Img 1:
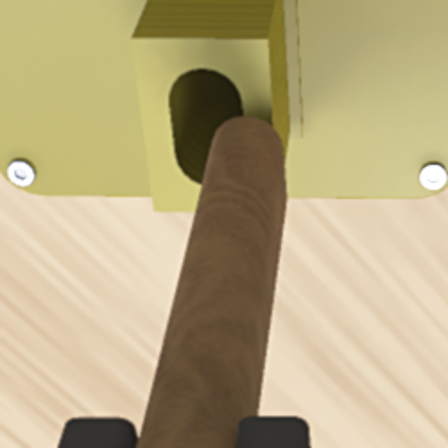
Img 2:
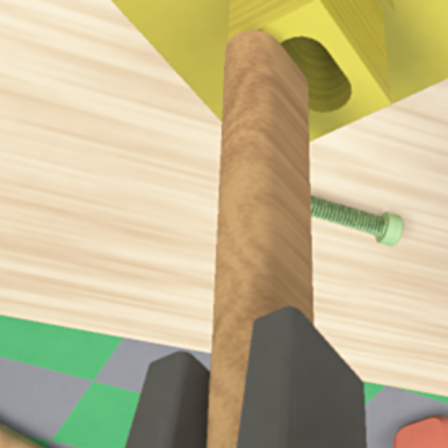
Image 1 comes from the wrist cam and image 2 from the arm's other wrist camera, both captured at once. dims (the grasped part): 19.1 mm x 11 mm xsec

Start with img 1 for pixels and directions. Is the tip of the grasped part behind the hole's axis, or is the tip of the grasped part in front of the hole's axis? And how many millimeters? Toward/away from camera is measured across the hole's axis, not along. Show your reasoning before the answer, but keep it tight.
Img 1: tip at [250, 174], hole at [208, 129]
Img 2: tip at [267, 70], hole at [312, 75]
Let g be the gap along the axis, d the offset away from img 1's camera, and s the offset to the right in img 1
s ≈ 7.8 mm
In img 1 it looks 4.6 mm out along the axis: 0.43 g + 0.9 d - 0.04 s = 4.6
In img 2 it looks -1.0 mm out along the axis: 0.63 g - 0.75 d + 0.2 s = -1.0
Solving: g = 1.6 mm, d = 4.7 mm
Answer: 4.7 mm behind
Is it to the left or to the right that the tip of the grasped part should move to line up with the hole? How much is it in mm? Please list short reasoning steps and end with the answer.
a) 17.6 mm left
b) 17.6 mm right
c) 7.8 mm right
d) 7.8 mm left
Tip at [250, 174], hole at [208, 129]
Gap along the axis ≈ 1.6 mm
Pushed straight in, it lands at [251, 170]
Its miss has a component of 51.0 px to the right
Scale that way ≈ 6.57 px/mm
Offset = 51.0 / 6.57 = 7.8 mm
Answer: d
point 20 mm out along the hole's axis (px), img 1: [192, 190]
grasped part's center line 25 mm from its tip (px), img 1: [235, 255]
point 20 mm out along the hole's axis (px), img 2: [315, 146]
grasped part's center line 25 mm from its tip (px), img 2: [266, 161]
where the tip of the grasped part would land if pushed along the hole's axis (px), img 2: [267, 64]
